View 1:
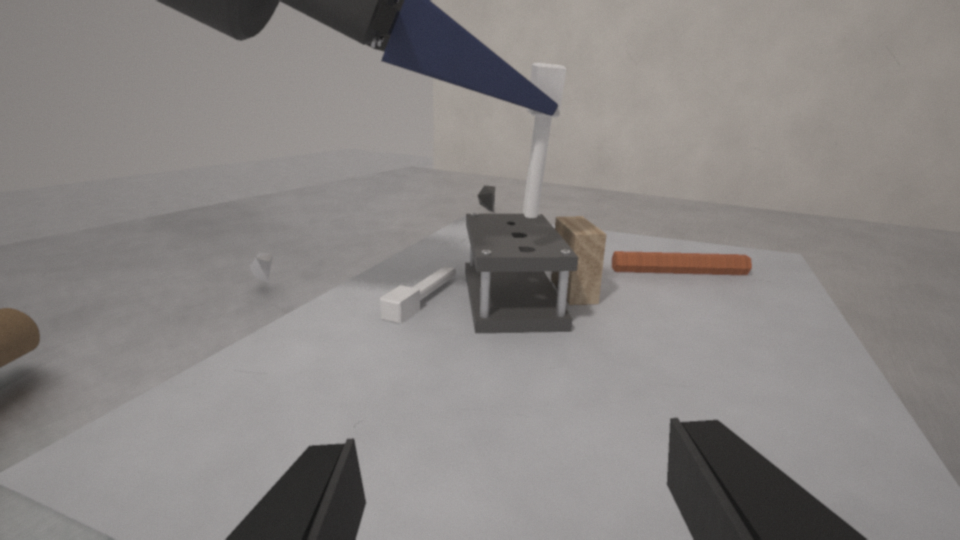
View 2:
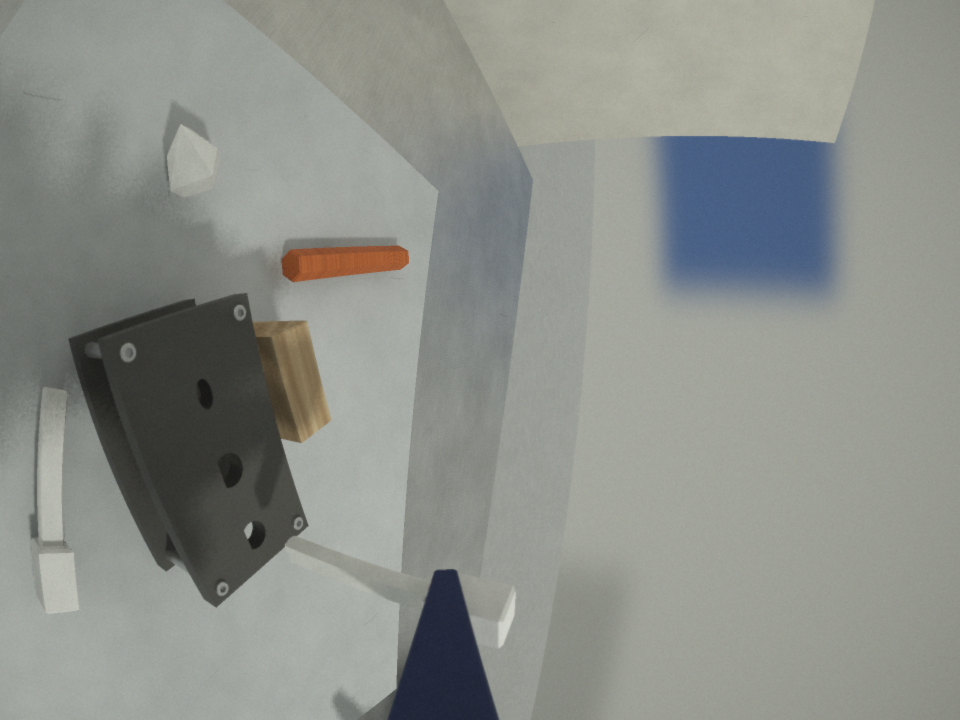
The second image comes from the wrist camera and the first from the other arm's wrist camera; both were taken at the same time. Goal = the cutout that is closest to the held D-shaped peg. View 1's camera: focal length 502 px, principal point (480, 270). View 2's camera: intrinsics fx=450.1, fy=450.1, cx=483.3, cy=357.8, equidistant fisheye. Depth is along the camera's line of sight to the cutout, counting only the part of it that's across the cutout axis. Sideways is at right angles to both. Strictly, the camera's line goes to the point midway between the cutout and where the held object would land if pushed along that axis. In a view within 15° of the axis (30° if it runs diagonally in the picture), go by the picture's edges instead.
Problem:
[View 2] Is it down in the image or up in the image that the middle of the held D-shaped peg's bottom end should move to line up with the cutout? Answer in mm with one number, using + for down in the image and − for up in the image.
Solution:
1
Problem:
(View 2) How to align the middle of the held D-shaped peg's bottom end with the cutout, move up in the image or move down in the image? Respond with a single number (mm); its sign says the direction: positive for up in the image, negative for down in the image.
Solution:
-1
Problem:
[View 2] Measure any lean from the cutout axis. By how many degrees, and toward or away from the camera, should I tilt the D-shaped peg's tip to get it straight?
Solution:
6 degrees, away from the camera.
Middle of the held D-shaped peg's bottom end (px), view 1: (528, 215)
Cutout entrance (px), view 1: (525, 249)
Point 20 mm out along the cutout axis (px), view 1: (527, 213)
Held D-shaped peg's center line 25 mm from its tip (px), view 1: (535, 168)
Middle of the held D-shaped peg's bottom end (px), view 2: (291, 548)
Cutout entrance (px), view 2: (254, 535)
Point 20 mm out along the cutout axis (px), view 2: (292, 551)
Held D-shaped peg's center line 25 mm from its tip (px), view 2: (353, 572)
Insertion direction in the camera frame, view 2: [-0.92, -0.04, 0.38]
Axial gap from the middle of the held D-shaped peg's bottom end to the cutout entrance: 19 mm
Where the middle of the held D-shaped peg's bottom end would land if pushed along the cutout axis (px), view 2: (256, 533)
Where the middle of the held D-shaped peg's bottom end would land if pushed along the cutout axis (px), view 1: (526, 249)
